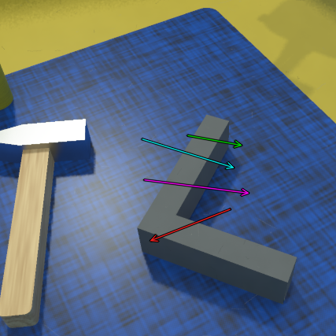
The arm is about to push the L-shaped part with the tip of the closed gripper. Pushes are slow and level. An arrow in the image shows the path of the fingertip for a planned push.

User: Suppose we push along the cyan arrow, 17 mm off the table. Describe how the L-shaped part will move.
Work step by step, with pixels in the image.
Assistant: The push goes from [142, 139] to [233, 167].
In the image, it goes mostly right.
The center of mass is at [203, 212].
The push's line passes above the center of mass.
Pushing right, above the center of mass, turns it clockwise.
Answer: It slides, and turns clockwise by about 30° (seen from above).
